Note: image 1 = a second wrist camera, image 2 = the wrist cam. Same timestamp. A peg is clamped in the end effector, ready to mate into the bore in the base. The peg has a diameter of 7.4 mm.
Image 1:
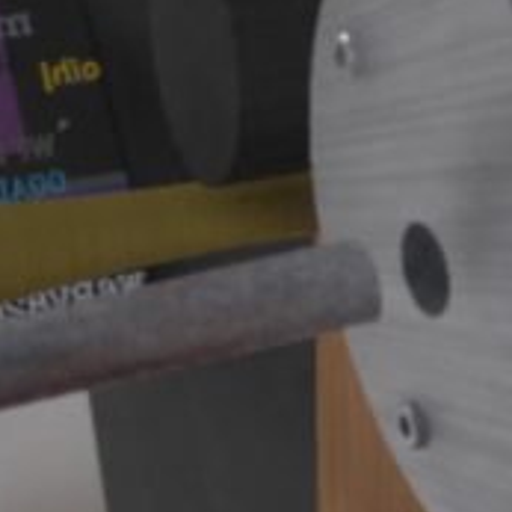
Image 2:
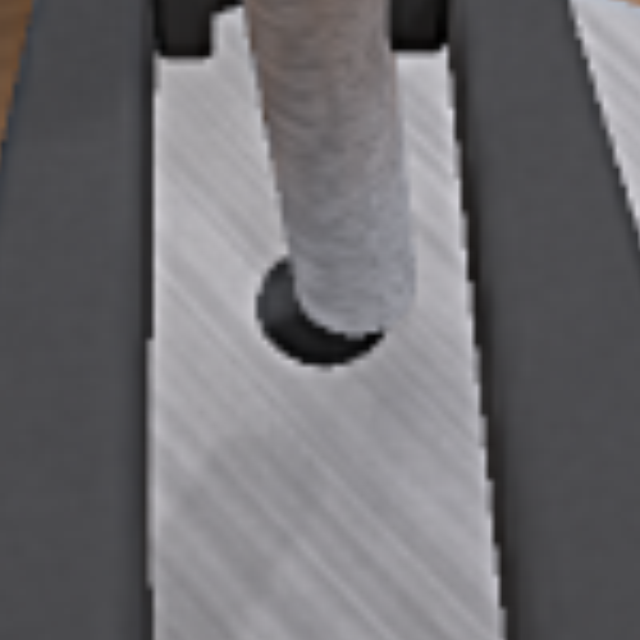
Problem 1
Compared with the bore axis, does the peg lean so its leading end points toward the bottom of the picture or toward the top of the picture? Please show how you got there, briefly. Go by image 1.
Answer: Leading end at (361,280)
30 mm back along its center line: (23,359)
If it were straight, that would be at (21,343)
The difference has a component of 15.9 px toward the bottom of the picture
At about 12.17 px/mm, that's 15.9 / 12.17 = 1.3 mm
Its rear end leans asin(1.3 / 30) = 2° that way, so its leading end points toward the top of the picture
Answer: Up
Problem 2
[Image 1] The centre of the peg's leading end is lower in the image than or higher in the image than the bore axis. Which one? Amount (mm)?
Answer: Higher, 0.1 mm
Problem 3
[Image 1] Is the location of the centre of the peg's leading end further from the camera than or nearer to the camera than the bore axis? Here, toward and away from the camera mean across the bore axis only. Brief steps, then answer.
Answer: Image 1: leading end at (361,280), bore at (424,269)
Image 2: leading end at (356,280), bore at (324,306)
Let g be the gap along the axis, d the offset away from image 1's camera, and s the offset downward in image 1
s ≈ -0.1 mm
In image 1 it looks 5.2 mm out along the axis: 0.9 g + 0.43 d = 5.2
In image 2 it looks 2.0 mm across the axis (right is positive): -0.7 d - 0.71 s = 2.0
Solving: g = 7.1 mm, d = -2.8 mm
Answer: Nearer
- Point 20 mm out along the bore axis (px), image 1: (209,310)
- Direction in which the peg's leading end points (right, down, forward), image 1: [0.97, -0.21, 0.11]
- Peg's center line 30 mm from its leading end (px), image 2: (318,15)
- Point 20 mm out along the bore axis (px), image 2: (317,150)
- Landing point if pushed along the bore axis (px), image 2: (357,330)
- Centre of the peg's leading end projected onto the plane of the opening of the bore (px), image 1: (438,265)
